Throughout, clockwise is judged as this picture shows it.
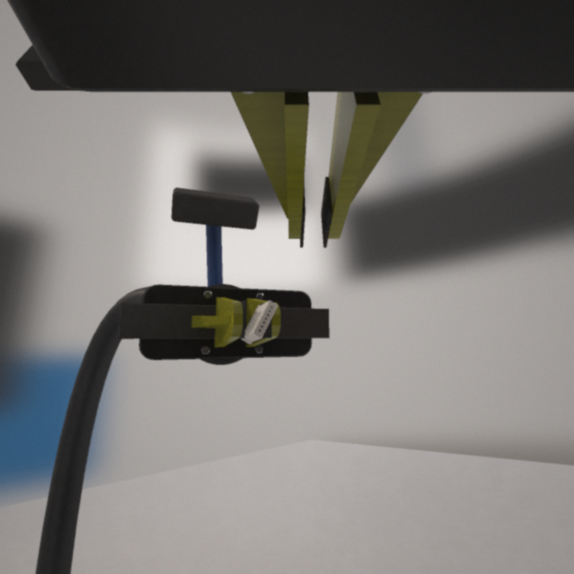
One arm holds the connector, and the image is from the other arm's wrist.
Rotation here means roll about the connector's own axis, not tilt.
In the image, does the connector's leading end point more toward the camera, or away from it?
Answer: Toward
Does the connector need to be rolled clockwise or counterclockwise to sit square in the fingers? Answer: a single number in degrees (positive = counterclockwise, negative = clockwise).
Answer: 29.0
